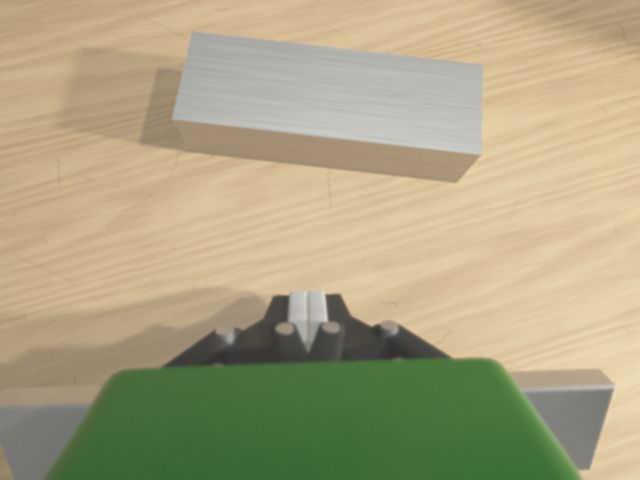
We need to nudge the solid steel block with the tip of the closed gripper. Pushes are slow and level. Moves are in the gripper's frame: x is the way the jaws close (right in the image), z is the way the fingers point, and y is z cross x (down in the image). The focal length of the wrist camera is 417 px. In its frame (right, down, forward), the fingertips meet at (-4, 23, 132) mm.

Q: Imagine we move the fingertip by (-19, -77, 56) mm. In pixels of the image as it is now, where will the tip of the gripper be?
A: (249, 55)

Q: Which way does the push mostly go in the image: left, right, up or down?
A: up

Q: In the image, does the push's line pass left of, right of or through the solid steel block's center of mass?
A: Left of it

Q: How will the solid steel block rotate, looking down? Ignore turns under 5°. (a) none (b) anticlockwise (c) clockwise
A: c

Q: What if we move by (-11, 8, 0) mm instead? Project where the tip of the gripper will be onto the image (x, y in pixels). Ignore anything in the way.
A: (273, 335)

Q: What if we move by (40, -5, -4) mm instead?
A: (436, 301)
